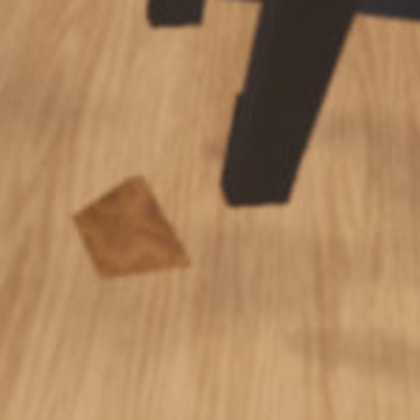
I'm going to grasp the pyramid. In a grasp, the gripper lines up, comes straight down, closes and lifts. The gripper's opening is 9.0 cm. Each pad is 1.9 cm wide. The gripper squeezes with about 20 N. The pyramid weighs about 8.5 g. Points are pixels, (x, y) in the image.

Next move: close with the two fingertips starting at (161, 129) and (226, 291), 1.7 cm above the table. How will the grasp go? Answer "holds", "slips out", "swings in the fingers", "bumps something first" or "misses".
misses
